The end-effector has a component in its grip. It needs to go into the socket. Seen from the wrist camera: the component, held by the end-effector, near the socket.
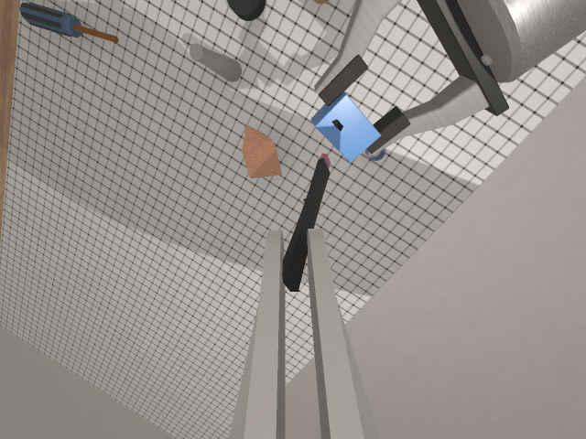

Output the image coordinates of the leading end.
[326, 158]
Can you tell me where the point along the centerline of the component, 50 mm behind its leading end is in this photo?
[301, 239]
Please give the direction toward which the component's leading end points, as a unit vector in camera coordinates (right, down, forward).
[0.27, -0.67, 0.69]
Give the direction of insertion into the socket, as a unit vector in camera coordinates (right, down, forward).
[-0.05, -0.57, 0.82]
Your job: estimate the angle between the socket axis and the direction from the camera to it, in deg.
20°
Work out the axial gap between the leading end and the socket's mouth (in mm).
23.5 mm
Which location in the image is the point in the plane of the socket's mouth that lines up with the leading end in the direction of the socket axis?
[318, 141]
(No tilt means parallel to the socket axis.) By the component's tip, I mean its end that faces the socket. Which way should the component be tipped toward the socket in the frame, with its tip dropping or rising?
dropping
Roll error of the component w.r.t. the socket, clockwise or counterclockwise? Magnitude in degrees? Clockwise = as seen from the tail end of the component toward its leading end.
clockwise, 20°
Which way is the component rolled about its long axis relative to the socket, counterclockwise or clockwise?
clockwise
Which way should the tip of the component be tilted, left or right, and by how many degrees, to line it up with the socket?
Left, 18 degrees
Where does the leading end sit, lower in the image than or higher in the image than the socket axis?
lower
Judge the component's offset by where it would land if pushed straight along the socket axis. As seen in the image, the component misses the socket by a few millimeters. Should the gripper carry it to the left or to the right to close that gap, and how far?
To the right, 9.5 mm
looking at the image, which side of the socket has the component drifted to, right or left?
left
